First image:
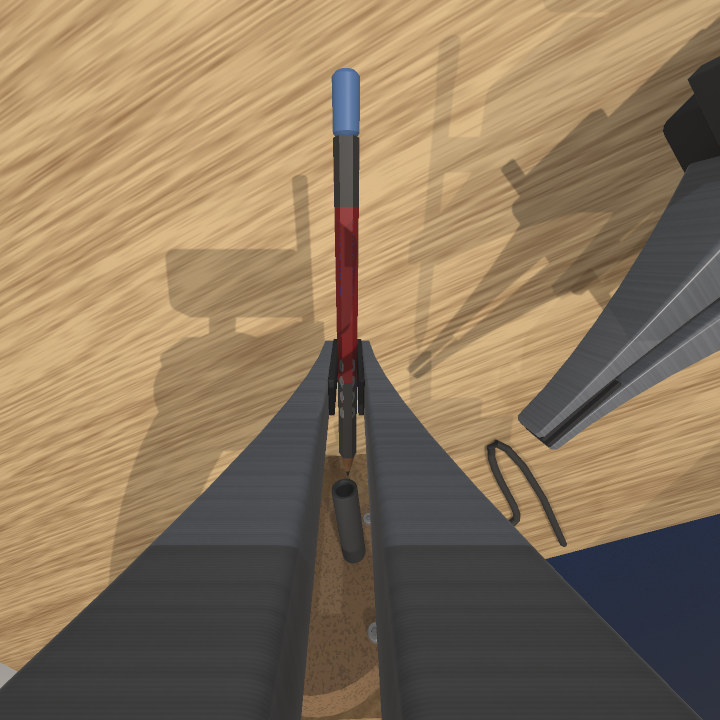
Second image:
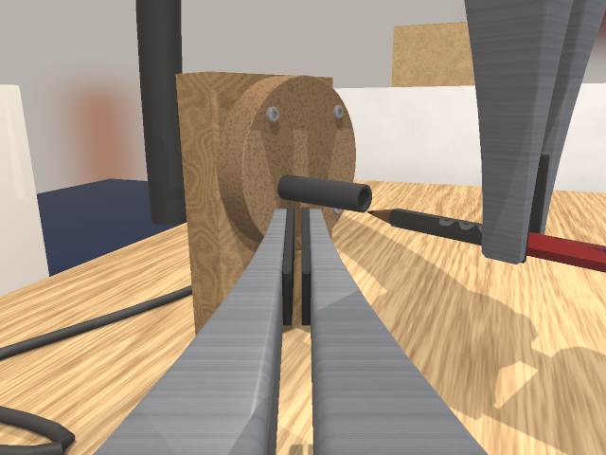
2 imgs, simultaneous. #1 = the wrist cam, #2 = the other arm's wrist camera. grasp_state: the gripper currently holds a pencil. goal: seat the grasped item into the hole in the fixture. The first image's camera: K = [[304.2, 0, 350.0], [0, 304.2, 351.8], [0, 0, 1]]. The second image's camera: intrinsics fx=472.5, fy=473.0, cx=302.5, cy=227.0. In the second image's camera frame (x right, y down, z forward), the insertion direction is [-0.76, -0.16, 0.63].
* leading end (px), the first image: [347, 475]
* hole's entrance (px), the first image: [344, 488]
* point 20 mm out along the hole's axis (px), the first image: [339, 454]
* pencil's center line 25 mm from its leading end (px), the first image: [347, 432]
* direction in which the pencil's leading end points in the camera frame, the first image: [0.00, 0.91, 0.41]
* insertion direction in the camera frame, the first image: [0.10, 0.91, 0.41]
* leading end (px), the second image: [367, 211]
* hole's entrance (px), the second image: [364, 198]
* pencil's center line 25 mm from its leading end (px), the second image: [419, 222]
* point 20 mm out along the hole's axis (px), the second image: [407, 204]
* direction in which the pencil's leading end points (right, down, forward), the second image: [-0.69, -0.18, 0.70]
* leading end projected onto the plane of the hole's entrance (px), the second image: [362, 210]
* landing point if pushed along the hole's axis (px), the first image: [348, 479]

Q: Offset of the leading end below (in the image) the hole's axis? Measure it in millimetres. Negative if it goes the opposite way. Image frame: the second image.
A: 5.2

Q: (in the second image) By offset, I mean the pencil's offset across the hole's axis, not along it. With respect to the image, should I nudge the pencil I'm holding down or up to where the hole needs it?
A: up

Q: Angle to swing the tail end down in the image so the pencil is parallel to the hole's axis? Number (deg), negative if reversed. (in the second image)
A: -1

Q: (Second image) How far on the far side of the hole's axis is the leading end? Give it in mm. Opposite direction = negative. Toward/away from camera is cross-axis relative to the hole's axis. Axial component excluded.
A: -0.6
